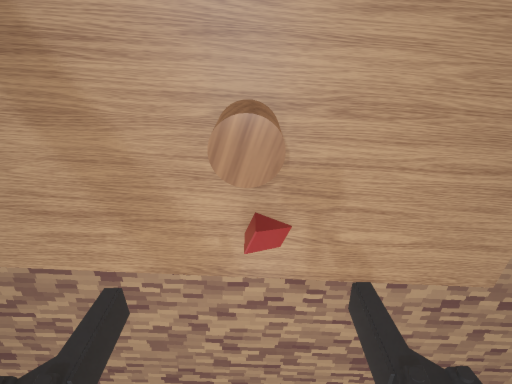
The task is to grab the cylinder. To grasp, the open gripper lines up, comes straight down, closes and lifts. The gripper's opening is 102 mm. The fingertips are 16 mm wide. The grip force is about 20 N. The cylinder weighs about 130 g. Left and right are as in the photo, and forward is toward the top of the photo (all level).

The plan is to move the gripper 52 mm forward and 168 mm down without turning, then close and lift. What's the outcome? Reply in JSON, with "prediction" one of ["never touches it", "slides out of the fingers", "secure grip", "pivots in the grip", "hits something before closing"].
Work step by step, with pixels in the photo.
Open fingertips: (189, 110) and (303, 107)
Their height above the table: 29 mm
Way in: clear.
The fingers overlap it by 36 mm from their tips.
They meet a corner or a slope.
That's too steep for friction to hold.
Answer: {"prediction": "slides out of the fingers"}
